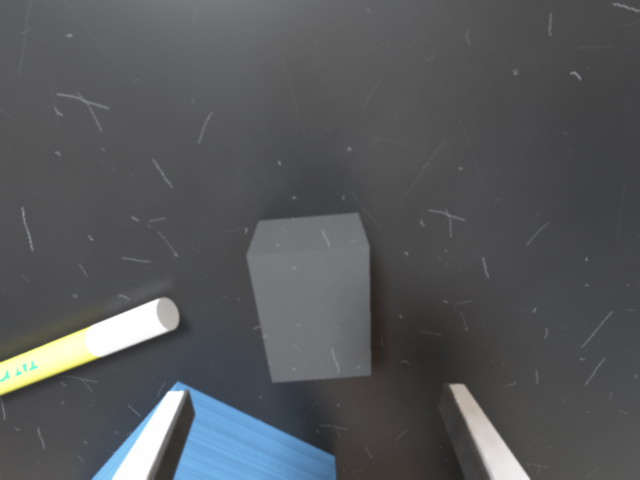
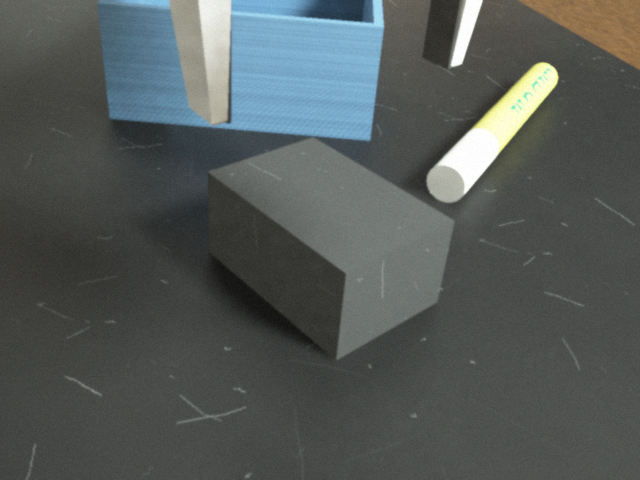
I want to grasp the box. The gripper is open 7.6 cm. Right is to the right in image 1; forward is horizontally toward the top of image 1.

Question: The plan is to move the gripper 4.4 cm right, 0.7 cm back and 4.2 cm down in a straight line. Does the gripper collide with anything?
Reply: Yes
